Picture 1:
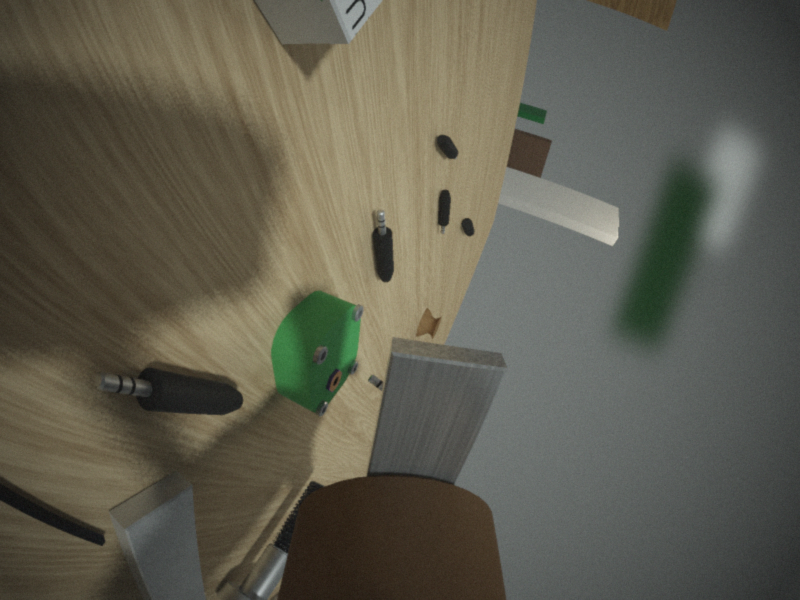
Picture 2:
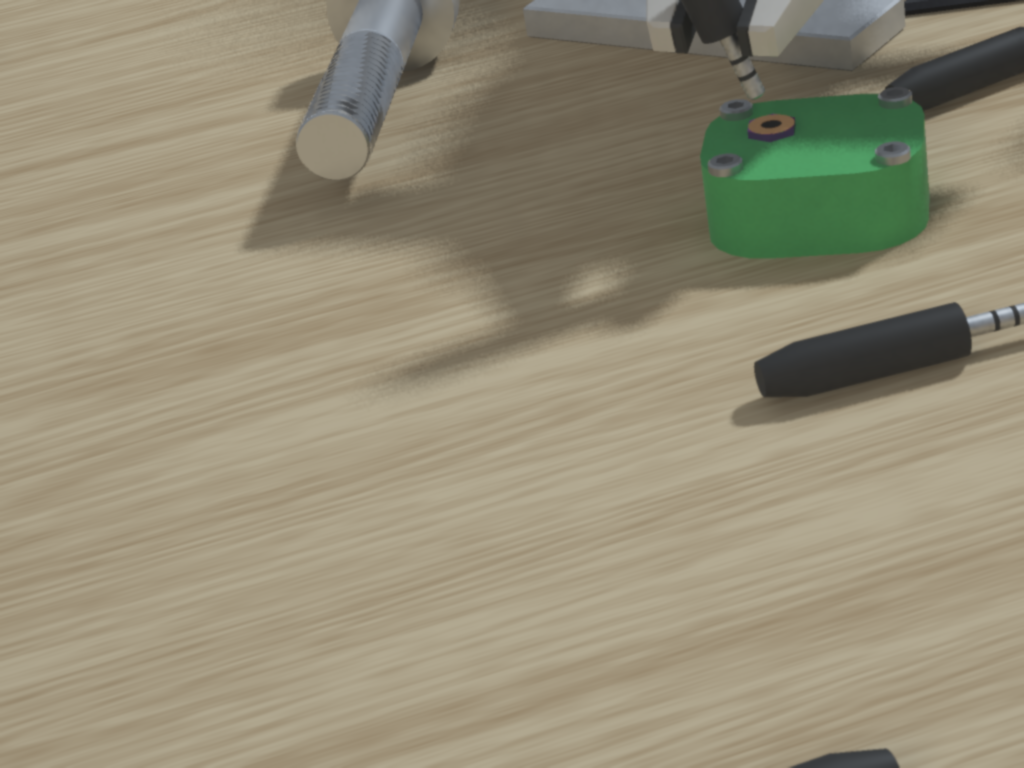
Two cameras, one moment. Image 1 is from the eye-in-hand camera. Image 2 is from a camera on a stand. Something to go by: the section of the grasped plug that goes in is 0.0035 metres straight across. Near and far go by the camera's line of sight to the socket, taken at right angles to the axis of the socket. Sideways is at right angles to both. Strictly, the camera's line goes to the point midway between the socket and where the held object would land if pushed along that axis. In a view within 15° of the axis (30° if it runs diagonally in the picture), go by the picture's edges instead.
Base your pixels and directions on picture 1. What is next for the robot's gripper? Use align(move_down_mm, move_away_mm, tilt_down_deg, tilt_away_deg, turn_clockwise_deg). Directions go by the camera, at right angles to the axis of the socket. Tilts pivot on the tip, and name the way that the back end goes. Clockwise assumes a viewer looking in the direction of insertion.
align(7.1, -6.5, -13, -15, 0)
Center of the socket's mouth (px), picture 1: (335, 381)
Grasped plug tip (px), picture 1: (369, 377)
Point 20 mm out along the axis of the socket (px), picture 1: (382, 402)
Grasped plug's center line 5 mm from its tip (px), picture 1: (379, 384)
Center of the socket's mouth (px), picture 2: (771, 124)
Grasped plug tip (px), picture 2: (757, 96)
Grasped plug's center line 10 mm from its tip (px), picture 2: (734, 49)
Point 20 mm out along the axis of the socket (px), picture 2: (761, 25)
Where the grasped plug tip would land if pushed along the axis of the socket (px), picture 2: (762, 145)
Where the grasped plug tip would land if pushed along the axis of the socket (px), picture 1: (347, 367)
